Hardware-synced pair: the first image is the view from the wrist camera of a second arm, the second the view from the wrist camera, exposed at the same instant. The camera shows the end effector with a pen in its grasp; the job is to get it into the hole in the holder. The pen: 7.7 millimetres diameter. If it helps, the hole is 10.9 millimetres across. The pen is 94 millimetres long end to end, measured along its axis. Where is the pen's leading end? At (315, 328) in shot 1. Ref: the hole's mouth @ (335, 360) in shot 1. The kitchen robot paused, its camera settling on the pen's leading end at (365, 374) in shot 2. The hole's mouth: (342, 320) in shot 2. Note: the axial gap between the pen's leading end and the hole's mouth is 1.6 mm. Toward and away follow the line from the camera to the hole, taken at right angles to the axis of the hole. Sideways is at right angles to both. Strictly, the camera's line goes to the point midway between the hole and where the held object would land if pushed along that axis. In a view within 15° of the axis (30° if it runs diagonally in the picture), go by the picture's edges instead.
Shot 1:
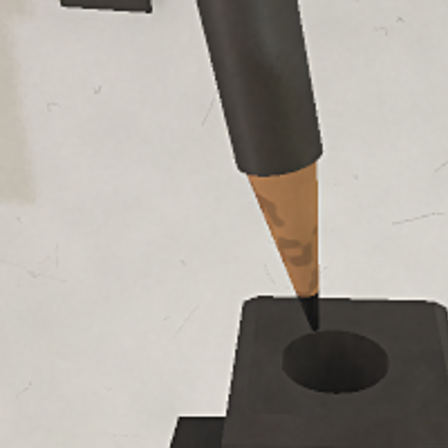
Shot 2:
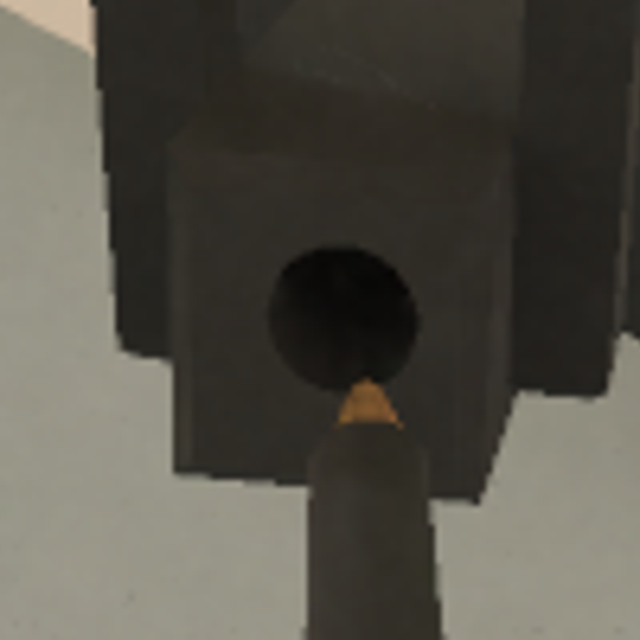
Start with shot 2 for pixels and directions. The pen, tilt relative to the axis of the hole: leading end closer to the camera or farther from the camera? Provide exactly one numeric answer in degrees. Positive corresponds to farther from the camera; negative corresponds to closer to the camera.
6
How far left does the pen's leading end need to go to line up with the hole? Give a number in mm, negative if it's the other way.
3.2
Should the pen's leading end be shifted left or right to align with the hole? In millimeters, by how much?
left, 3.2 mm
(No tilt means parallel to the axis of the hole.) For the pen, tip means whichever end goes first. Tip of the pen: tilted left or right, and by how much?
Left by 9°
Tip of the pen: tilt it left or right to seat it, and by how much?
Right by 9°
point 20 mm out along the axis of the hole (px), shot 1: (343, 166)
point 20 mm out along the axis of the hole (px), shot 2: (284, 428)
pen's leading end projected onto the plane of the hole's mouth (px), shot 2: (369, 366)
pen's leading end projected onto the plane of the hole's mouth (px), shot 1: (315, 341)
